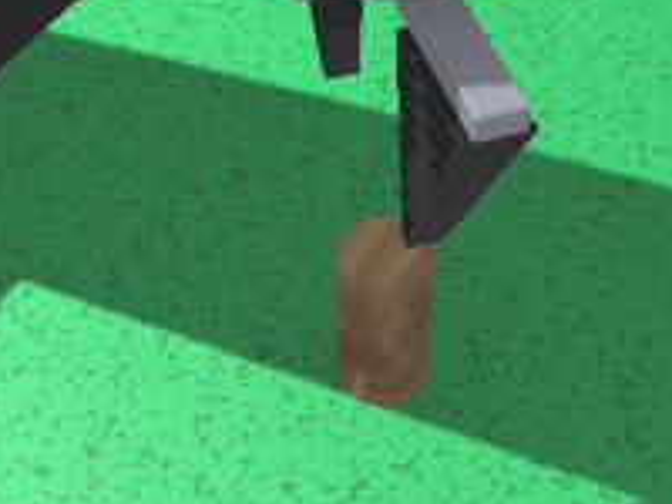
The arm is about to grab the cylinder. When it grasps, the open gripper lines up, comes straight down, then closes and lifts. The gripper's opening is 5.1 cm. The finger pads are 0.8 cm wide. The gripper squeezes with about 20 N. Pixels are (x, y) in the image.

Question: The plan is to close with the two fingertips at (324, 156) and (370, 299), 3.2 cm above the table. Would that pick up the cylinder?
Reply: No.
